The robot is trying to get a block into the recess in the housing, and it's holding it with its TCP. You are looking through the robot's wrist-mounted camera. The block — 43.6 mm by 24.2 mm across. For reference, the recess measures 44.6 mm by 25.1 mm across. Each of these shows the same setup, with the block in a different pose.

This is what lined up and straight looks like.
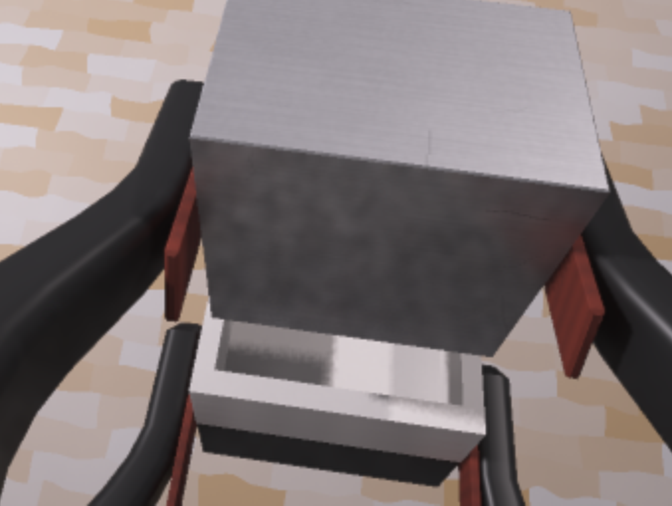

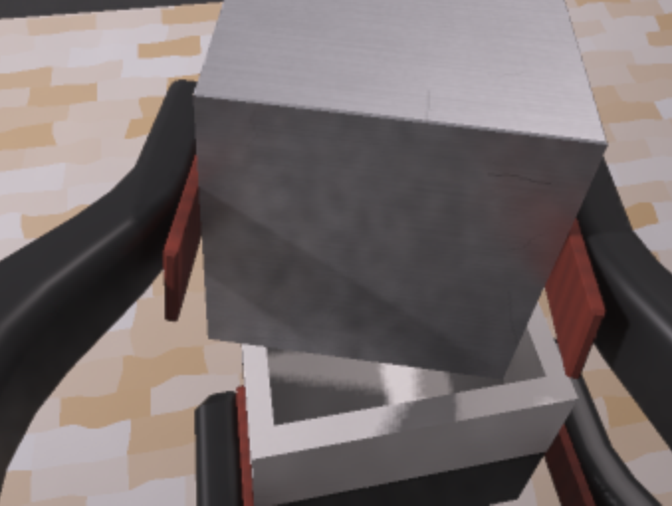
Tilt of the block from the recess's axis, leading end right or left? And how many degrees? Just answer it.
left, 0.8°
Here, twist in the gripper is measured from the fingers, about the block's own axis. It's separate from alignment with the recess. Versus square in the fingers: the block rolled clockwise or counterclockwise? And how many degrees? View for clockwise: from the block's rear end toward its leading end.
clockwise, 0.1°
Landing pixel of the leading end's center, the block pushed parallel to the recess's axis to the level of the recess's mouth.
(352, 315)

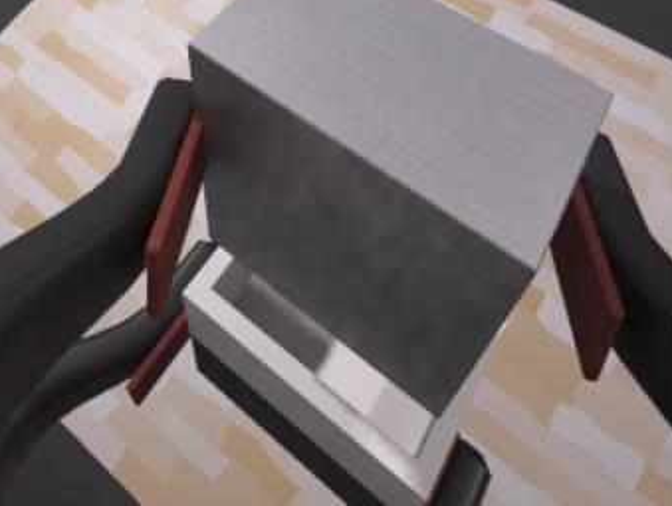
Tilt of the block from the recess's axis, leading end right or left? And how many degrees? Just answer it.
right, 0.1°
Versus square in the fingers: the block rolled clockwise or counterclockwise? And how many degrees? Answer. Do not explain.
clockwise, 28.6°
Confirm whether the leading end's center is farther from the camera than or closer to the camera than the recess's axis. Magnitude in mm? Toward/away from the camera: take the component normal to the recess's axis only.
farther, 0.2 mm
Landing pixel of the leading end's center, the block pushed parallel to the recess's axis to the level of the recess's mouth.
(345, 303)

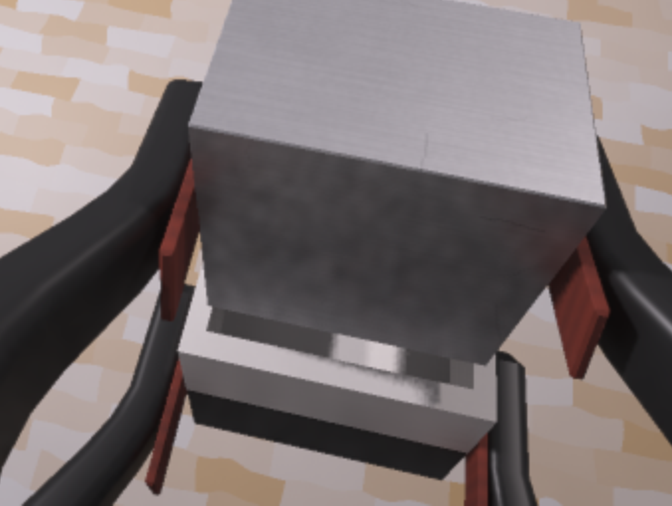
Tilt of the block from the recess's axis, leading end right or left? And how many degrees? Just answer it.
left, 0.3°
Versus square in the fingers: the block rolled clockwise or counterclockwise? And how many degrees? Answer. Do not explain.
clockwise, 3.6°
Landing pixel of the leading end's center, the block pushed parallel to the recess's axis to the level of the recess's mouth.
(348, 279)

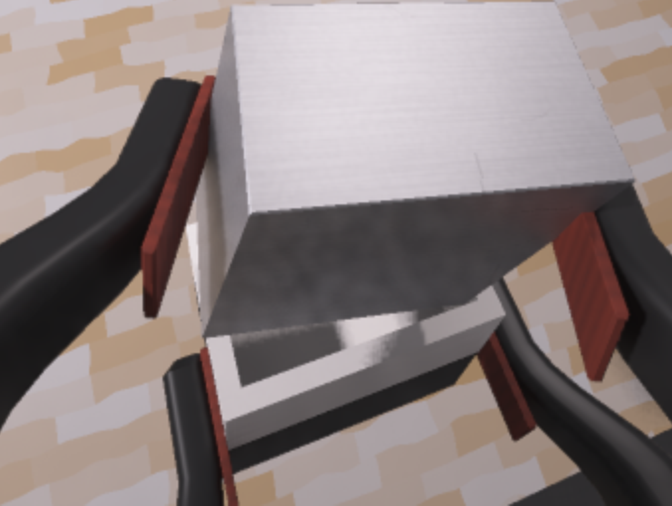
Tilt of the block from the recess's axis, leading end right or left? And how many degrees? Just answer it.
left, 9.0°
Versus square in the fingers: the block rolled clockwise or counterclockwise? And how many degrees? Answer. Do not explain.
counterclockwise, 15.5°
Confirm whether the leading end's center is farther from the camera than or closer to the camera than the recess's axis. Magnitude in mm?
closer, 1.9 mm
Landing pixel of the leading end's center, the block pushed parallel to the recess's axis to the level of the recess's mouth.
(321, 274)

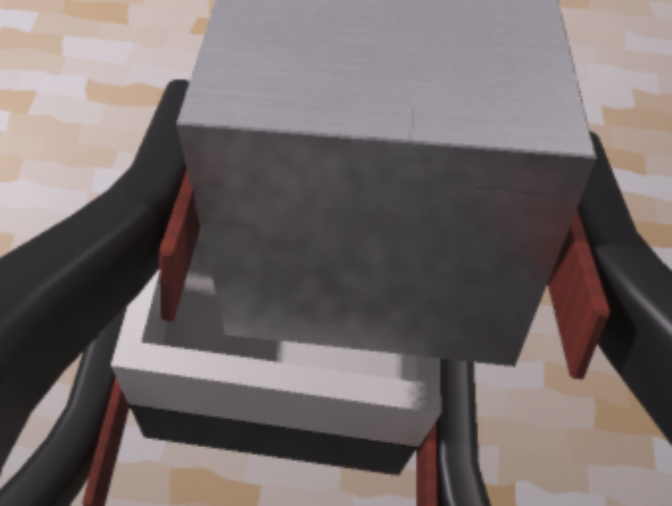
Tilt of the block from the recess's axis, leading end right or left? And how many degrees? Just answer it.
right, 5.1°
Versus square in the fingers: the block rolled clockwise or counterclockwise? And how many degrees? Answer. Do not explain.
clockwise, 0.2°
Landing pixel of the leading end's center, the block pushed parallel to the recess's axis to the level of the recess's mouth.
(365, 289)

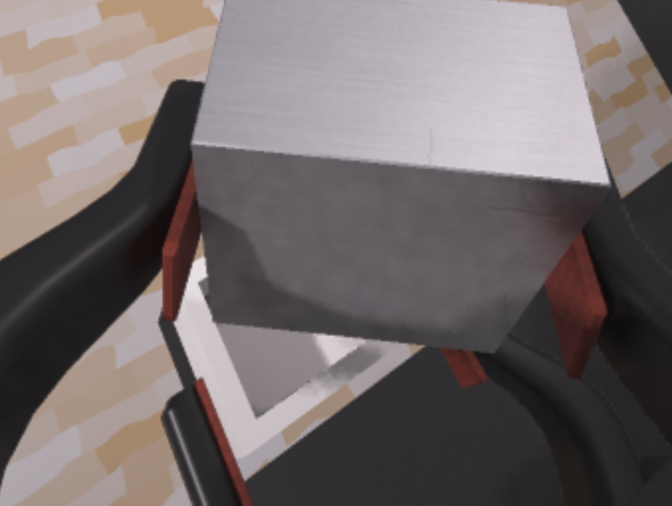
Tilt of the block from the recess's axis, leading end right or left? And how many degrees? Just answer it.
right, 9.8°
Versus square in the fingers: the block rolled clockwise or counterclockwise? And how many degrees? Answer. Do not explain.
counterclockwise, 1.6°
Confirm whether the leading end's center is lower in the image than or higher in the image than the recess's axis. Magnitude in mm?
lower, 2.5 mm
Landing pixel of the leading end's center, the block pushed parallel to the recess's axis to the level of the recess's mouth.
(313, 299)

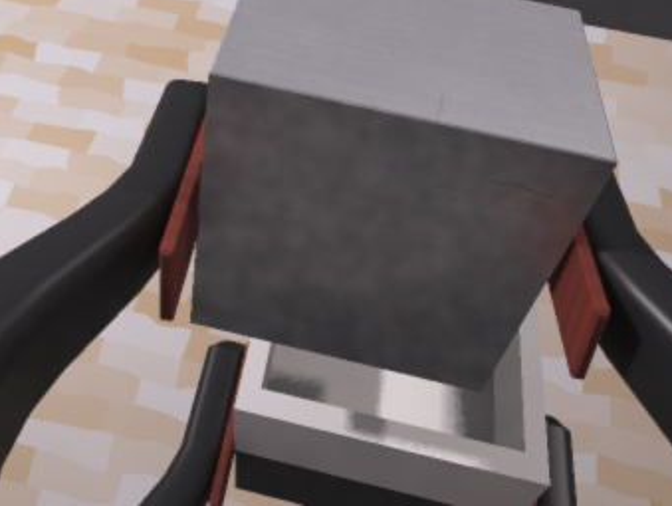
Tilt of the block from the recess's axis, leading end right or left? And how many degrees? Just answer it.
left, 2.3°
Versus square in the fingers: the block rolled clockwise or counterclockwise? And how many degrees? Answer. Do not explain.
clockwise, 3.3°
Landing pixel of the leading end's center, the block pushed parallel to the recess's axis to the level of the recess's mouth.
(331, 334)
